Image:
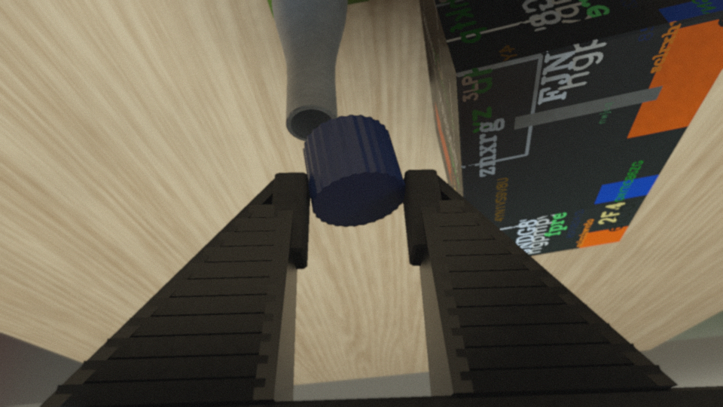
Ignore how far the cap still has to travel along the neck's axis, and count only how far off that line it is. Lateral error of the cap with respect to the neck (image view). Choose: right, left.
Right

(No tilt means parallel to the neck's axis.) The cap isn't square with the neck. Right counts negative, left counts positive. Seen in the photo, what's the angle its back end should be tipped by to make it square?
6.8°

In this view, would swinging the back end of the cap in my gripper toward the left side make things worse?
No

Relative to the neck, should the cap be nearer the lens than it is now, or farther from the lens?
Farther
